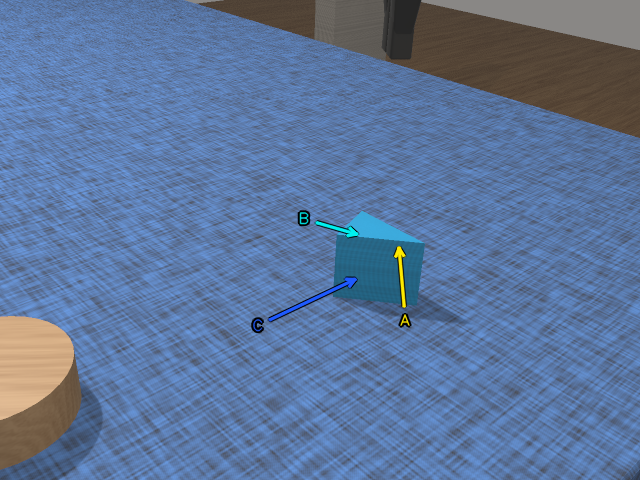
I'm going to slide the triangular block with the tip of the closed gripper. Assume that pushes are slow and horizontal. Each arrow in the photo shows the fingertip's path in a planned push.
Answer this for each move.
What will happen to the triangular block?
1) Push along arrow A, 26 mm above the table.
It slides, and turns counterclockwise by about 55° (seen from above).
